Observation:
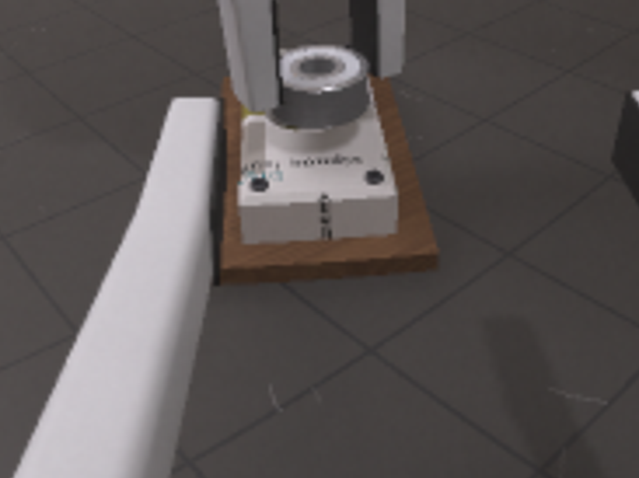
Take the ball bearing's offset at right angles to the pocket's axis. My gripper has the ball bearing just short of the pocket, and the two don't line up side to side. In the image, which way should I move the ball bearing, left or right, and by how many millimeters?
Left, 2.4 mm
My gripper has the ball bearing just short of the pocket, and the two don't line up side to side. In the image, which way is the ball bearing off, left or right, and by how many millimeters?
Right, 2.4 mm
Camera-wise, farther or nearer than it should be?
Nearer
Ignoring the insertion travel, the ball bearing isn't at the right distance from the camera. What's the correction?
Move it farther from the camera.
